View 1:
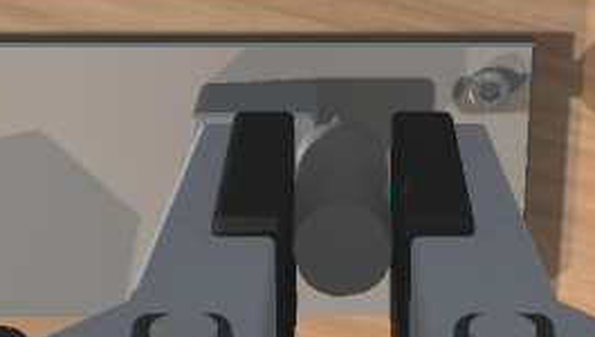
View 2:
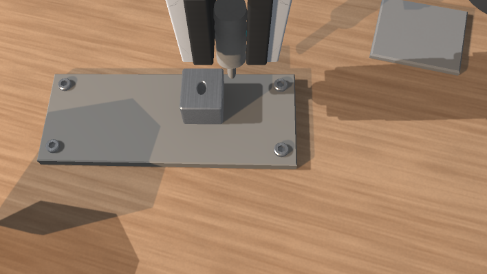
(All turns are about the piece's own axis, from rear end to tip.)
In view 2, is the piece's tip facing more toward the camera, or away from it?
away
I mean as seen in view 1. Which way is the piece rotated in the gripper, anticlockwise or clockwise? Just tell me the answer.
anticlockwise
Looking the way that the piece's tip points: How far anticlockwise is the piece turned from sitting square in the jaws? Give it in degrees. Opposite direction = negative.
+8
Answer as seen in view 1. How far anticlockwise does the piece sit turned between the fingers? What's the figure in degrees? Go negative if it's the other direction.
+8
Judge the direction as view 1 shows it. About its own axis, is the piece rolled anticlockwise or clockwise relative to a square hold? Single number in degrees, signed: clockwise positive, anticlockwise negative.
-8
